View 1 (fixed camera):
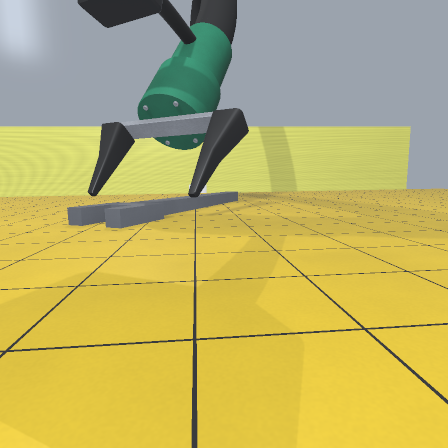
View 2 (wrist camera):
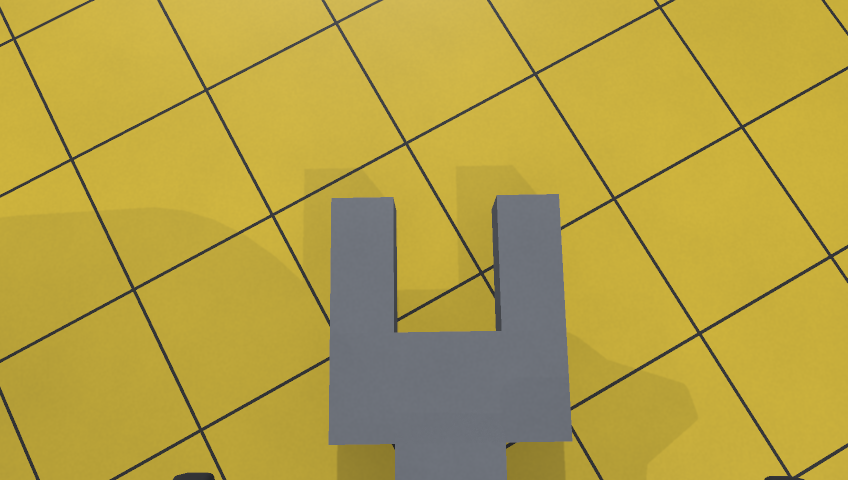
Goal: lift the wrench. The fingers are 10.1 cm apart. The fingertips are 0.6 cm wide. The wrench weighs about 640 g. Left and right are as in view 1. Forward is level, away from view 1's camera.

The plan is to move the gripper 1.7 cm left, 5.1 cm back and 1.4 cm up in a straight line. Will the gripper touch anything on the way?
No
